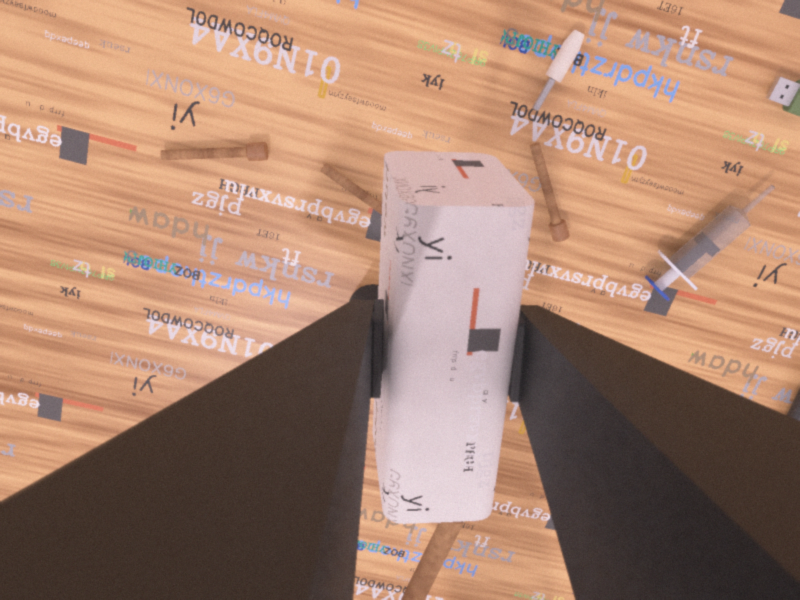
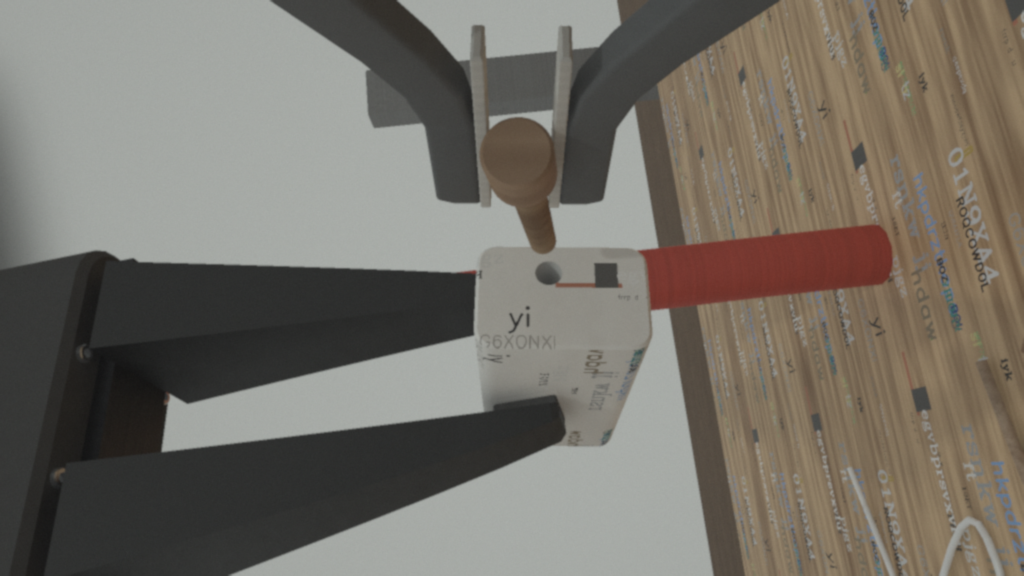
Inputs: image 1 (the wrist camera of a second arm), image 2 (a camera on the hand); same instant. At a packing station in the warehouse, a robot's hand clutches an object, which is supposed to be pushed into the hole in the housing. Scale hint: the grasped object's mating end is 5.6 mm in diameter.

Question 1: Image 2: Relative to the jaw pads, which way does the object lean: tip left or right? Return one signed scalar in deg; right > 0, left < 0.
5
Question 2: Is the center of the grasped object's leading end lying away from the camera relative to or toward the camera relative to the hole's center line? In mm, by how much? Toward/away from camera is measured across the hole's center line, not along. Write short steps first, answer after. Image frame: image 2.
Image 2: tip at (542, 241), hole at (548, 273)
Image 1: tip at (454, 516), hole at (451, 476)
Let g be the gap along the axis, d the offset away from image 2's camera, and s the offset to the right in image 2
s ≈ -1.7 mm
In image 2 it looks 6.5 mm out along the axis: 0.49 g + 0.87 d + 0.01 s = 6.5
In image 1 it looks 9.6 mm out along the axis: 0.78 g - 0.2 d - 0.6 s = 9.6
Solving: g = 11.3 mm, d = 1.1 mm
Answer: away, 1.1 mm
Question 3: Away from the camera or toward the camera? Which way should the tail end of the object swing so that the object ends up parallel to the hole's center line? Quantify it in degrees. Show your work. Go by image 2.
If it were straight, the object would be seen about 32° from end-on
It's seen about 12° from end-on
Its tail end leans 32 - 12 = 20° toward the camera, so its tip points away from the camera
Answer: away, 20°
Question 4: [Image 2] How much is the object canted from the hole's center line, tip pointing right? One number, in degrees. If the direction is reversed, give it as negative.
4
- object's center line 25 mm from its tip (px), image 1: (415, 594)
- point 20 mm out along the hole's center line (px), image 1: (445, 538)
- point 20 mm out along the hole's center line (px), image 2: (552, 223)
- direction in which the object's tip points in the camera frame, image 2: [0.10, 0.14, 0.98]
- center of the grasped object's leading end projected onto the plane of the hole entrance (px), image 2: (541, 267)
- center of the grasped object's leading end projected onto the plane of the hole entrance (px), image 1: (458, 480)
